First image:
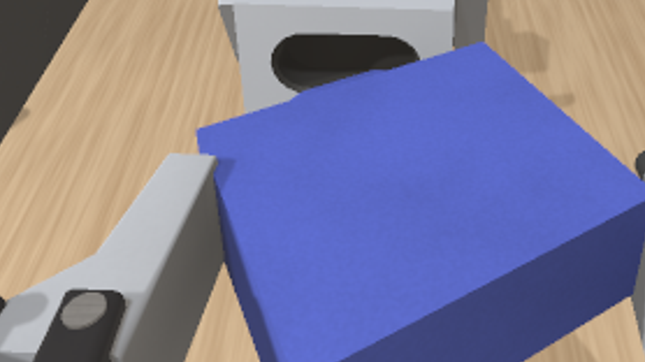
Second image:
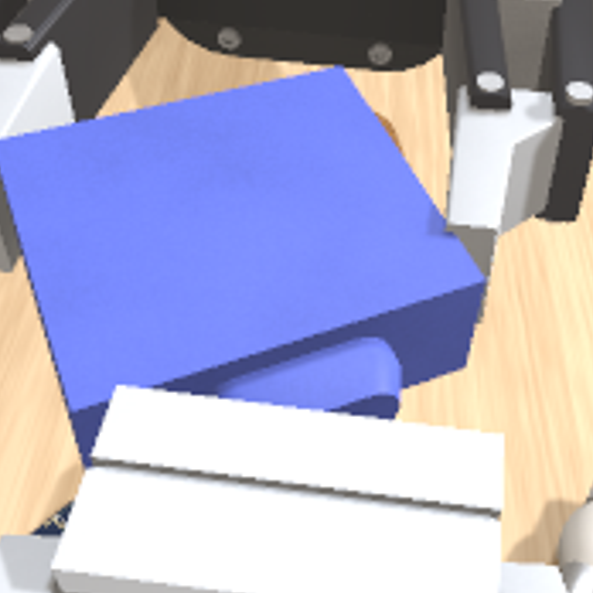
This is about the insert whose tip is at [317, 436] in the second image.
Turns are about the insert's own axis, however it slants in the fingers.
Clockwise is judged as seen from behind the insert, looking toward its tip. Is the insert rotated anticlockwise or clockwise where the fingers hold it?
Anticlockwise
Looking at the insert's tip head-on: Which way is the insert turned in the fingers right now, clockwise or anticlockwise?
Clockwise
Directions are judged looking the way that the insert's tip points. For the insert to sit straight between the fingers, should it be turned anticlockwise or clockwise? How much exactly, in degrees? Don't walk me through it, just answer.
Clockwise, 3°
